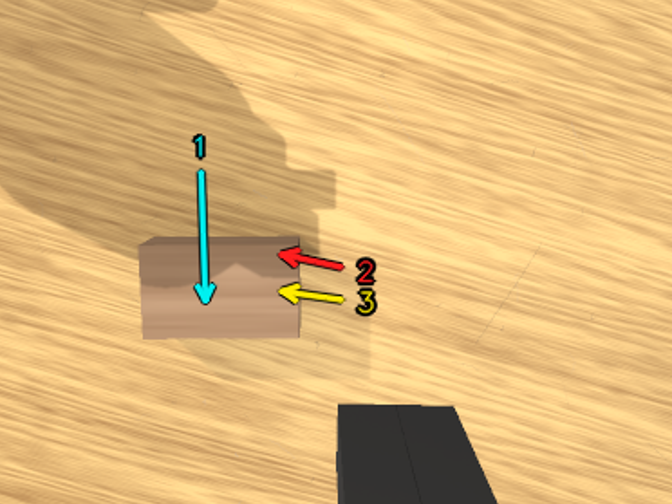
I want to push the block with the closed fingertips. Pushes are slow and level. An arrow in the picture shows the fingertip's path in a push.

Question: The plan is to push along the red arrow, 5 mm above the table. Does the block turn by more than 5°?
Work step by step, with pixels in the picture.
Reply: The push goes from (340, 267) to (282, 254).
In the picture, it goes mostly left.
The center of mass is at (223, 285). Projected to the push's height, it's at (226, 282).
The push's line passes above the center of mass.
Pushing left, above the center of mass, turns it counterclockwise.
Answer: Yes.
